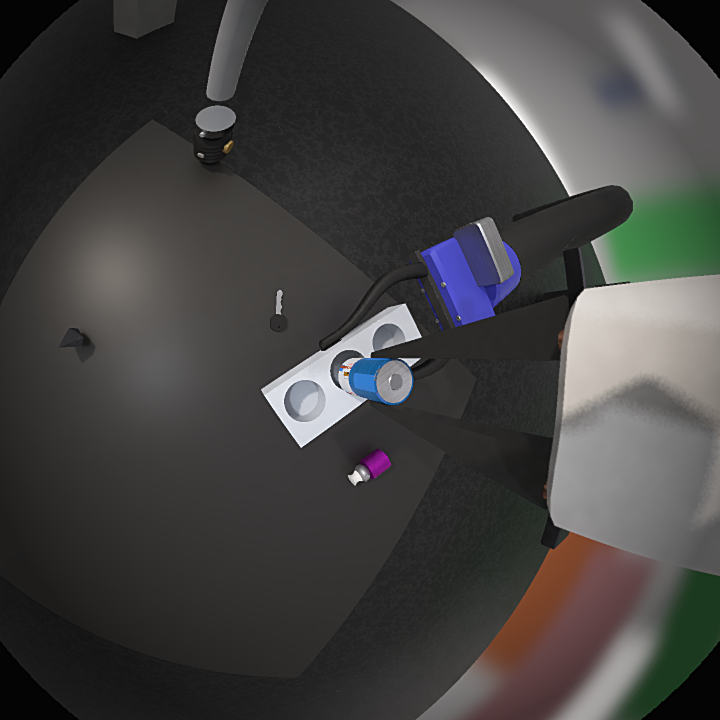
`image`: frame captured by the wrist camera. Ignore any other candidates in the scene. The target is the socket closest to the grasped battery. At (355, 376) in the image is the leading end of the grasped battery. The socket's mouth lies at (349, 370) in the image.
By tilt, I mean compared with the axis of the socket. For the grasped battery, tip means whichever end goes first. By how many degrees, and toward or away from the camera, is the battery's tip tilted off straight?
1.6 degrees, toward the camera.

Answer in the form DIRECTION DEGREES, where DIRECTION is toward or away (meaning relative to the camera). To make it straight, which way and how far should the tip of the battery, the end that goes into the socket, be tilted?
away 1.6

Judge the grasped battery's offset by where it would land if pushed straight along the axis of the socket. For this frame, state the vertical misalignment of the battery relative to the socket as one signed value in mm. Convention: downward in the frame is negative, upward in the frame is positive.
-3.2 mm

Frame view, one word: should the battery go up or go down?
up

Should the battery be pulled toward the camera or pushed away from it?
pulled

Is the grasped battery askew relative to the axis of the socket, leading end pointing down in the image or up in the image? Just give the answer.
down

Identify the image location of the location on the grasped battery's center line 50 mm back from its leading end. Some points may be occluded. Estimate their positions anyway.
(395, 381)

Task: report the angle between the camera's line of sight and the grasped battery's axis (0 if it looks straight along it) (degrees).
26.0°

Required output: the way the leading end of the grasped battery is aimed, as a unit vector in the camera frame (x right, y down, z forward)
[-0.45, -0.01, 0.89]

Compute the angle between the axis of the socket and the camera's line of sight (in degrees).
23.0°

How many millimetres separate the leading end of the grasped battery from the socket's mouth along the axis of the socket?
0.7 mm

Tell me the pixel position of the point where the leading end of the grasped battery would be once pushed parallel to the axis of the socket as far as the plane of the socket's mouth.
(354, 376)

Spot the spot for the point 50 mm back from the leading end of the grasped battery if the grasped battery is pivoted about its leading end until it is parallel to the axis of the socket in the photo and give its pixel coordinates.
(392, 384)
